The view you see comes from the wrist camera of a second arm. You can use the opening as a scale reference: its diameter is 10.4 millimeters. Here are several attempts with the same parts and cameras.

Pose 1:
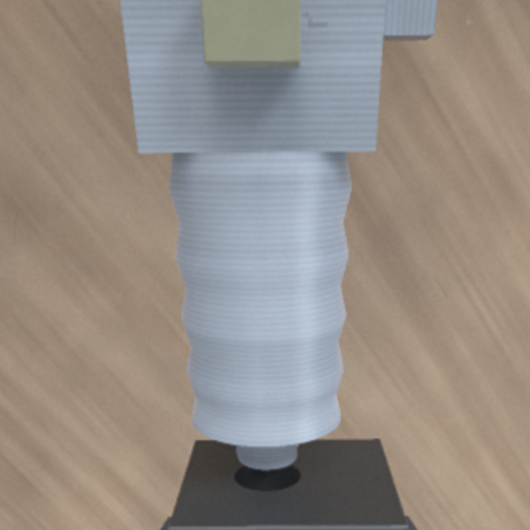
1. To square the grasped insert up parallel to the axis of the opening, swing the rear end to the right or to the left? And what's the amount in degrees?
0°

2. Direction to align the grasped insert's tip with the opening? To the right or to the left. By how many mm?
Left, 0.1 mm

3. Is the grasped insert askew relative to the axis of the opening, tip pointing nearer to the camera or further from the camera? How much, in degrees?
0°

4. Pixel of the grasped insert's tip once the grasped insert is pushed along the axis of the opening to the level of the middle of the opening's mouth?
[267, 475]

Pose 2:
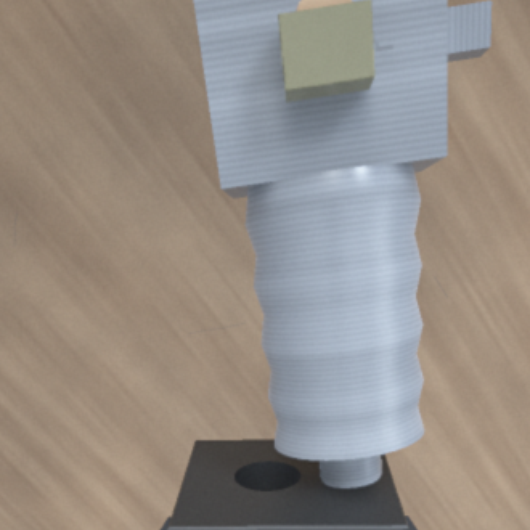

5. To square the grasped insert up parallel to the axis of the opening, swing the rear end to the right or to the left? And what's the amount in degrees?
Right, 7°

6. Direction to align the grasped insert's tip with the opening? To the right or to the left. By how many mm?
Left, 12.8 mm

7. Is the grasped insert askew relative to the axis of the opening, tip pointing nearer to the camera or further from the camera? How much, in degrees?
Nearer, 7°

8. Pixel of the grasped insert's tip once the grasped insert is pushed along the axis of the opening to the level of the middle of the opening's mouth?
[351, 482]

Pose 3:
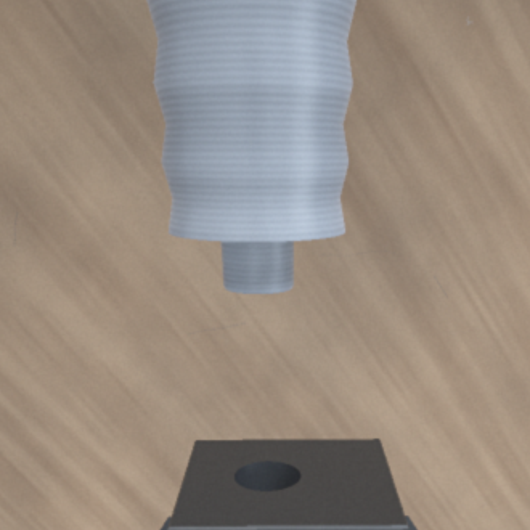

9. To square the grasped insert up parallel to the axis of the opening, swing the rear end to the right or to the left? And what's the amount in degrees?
0°

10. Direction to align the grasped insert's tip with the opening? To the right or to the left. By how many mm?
Right, 0.5 mm

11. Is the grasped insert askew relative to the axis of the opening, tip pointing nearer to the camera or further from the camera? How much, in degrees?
0°

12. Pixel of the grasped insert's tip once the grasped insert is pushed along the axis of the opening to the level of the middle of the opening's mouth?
[264, 476]

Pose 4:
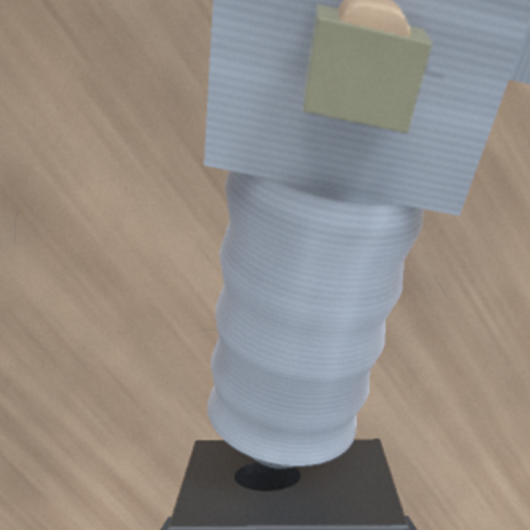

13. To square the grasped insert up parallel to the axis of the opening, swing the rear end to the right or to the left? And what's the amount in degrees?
Left, 9°

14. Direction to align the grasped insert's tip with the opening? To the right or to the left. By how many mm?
Left, 1.4 mm

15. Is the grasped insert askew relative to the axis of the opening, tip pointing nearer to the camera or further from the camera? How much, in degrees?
Further, 16°

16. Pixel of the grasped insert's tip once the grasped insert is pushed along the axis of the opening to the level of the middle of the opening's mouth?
[276, 473]

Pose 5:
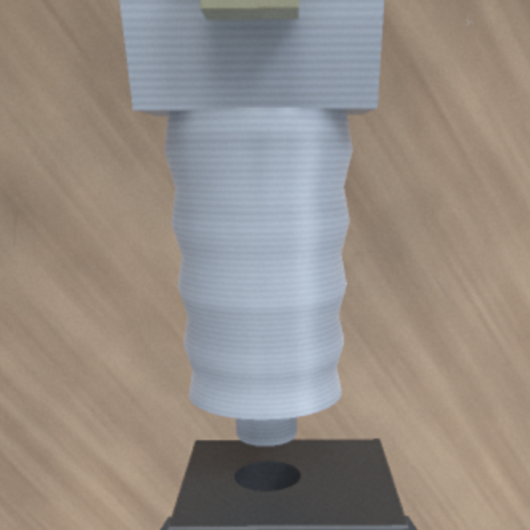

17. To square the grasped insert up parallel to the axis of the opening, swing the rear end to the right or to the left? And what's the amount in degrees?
0°

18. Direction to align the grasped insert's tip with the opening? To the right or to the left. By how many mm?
0.0 mm

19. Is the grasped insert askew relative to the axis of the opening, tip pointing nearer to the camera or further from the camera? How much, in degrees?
0°

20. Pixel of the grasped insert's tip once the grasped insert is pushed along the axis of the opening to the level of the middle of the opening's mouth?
[267, 475]

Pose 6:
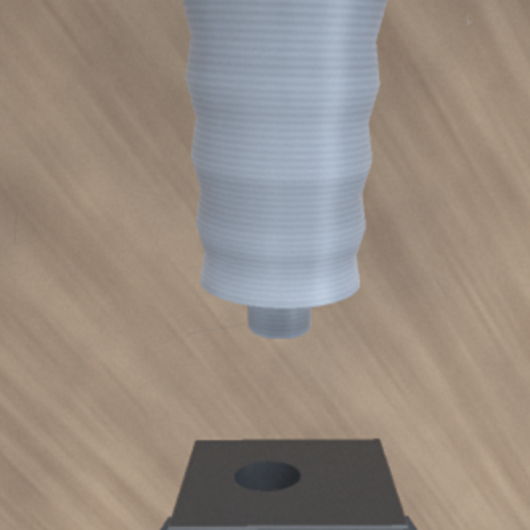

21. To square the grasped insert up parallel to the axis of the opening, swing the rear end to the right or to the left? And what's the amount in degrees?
Left, 2°

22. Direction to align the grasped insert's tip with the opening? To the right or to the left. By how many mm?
Left, 2.2 mm

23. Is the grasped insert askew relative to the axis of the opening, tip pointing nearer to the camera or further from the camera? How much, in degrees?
Further, 8°

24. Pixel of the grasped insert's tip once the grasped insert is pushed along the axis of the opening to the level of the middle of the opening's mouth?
[280, 460]

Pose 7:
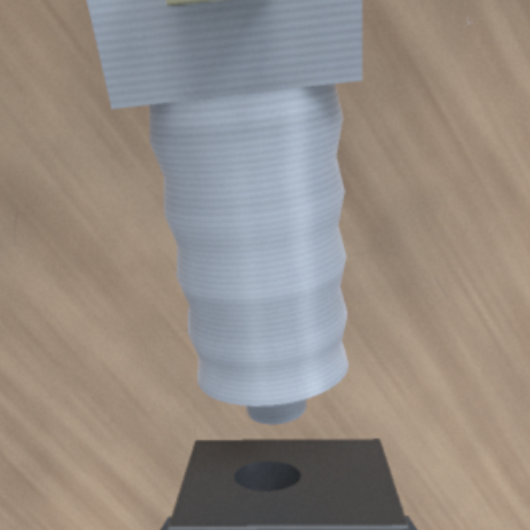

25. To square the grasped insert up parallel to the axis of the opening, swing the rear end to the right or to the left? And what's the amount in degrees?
Right, 5°

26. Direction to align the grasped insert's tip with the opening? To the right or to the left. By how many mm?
Left, 1.7 mm

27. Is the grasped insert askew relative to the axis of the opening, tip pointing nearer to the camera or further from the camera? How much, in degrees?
Further, 7°

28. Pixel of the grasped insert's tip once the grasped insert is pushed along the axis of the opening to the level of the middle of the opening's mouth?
[277, 466]

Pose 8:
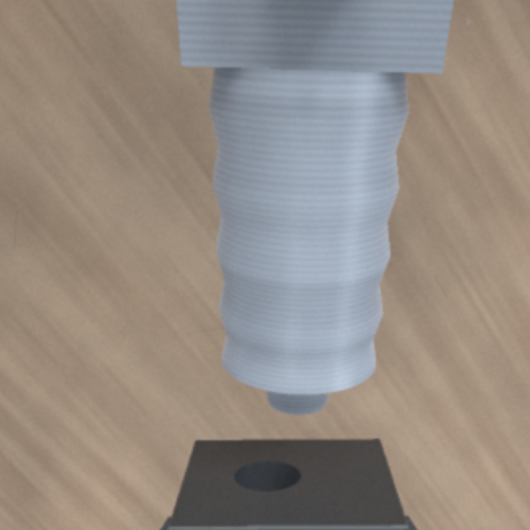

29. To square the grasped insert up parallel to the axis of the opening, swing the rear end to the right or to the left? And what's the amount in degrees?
Left, 2°

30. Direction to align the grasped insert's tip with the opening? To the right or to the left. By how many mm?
Left, 4.6 mm

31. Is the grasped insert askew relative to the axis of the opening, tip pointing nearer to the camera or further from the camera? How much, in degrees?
Further, 8°

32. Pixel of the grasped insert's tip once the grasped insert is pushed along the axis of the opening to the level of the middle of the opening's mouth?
[296, 468]
